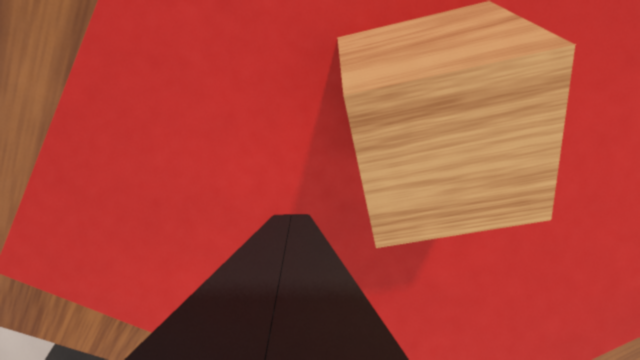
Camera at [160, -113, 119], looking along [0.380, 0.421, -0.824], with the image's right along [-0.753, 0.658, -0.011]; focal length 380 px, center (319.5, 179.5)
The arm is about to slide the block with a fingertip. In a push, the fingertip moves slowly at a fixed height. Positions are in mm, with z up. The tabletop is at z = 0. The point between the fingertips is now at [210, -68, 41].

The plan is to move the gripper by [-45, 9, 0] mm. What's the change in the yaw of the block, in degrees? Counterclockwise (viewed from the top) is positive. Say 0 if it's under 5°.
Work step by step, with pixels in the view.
The push goes from [292, 219] to [457, 148].
In the view, it goes mostly right.
The center of mass is at [434, 120]. Projected to the push's height, it's at [452, 153].
The push's line passes through the center of mass.
Pushing right, through the center of mass, slides it with almost no turn.
Answer: 0

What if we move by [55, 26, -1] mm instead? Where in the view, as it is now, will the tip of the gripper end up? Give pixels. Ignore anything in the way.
[228, 338]

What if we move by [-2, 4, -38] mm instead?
[312, 153]

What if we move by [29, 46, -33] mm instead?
[323, 264]
